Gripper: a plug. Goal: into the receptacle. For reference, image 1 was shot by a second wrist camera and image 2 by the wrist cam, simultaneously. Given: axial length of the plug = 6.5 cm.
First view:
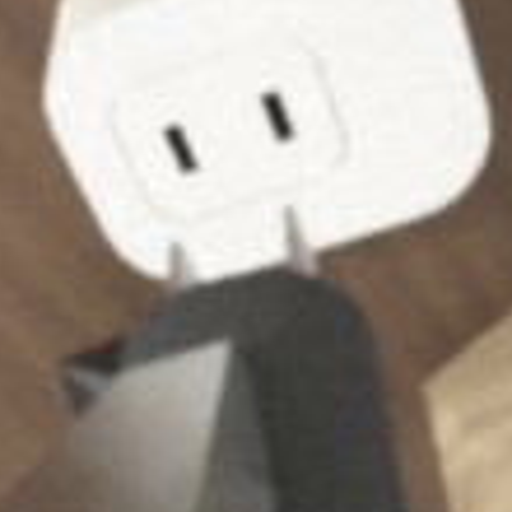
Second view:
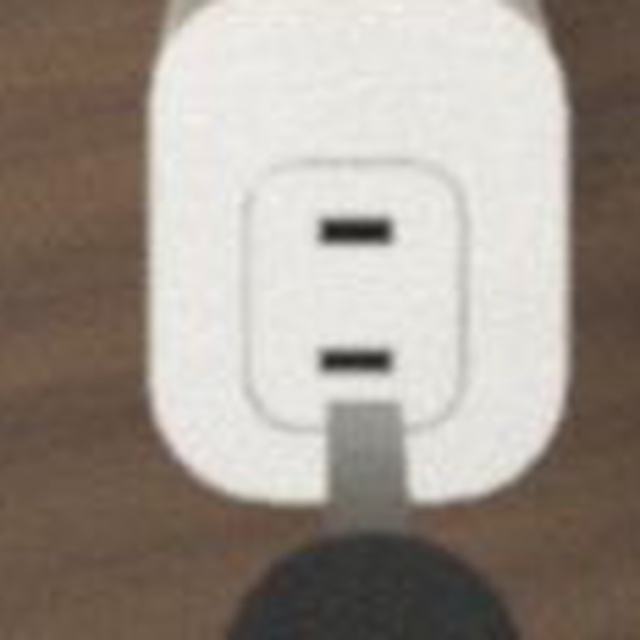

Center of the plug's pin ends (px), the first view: (240,243)
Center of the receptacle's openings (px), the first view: (229,133)
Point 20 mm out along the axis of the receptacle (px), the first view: (234,223)
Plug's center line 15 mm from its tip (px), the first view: (245,329)
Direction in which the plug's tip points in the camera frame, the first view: [0.00, -0.59, 0.81]
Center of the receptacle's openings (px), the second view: (355,296)
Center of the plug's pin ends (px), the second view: (363,481)
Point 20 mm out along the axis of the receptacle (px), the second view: (362,450)
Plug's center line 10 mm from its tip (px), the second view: (367,585)
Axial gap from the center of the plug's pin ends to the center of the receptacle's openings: 24.2 mm
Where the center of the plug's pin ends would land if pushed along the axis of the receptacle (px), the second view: (354,290)
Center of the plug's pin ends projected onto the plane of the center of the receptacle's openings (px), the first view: (233,131)
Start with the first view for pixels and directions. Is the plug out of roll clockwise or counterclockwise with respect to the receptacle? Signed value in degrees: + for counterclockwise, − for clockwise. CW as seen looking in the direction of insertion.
0
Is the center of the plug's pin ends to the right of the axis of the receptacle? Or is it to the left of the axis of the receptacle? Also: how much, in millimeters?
0.5 mm right
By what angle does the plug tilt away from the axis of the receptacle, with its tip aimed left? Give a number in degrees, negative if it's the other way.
0
